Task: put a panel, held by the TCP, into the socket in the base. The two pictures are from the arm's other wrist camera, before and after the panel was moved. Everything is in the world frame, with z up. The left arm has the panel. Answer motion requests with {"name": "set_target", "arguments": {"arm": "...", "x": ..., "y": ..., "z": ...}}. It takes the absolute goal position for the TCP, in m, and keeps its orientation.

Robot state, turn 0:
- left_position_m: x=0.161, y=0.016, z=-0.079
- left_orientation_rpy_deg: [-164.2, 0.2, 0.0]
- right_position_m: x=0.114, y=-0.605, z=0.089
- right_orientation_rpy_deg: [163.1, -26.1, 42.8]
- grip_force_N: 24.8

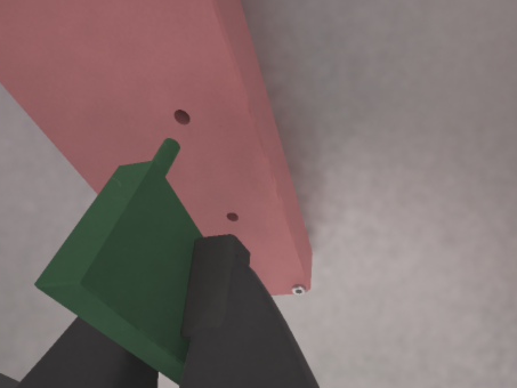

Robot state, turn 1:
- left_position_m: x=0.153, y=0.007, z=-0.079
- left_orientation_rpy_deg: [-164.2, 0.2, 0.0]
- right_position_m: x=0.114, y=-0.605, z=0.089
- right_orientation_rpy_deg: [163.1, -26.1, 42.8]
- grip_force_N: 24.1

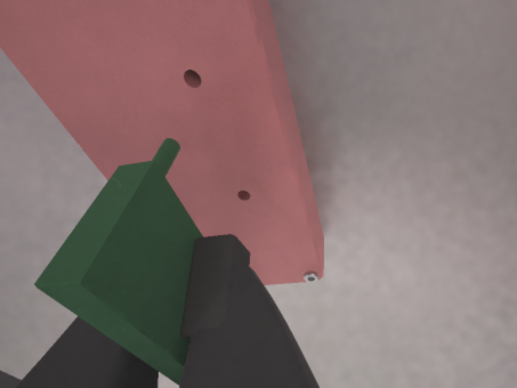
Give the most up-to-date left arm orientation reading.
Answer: [-164.2, 0.2, 0.0]

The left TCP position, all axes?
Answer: x=0.153, y=0.007, z=-0.079

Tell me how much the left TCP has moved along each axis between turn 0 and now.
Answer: x=-0.008, y=-0.009, z=0.000

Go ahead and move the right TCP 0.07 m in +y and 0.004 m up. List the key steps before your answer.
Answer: Now at x=0.114, y=-0.605, z=0.089
Move by x=0.000, y=0.070, z=0.004
x: 0.114 + 0.000 = 0.114
y: -0.605 + 0.070 = -0.535
z: 0.089 + 0.004 = 0.093
Answer: {"name": "set_target", "arguments": {"arm": "right", "x": 0.114, "y": -0.535, "z": 0.093}}
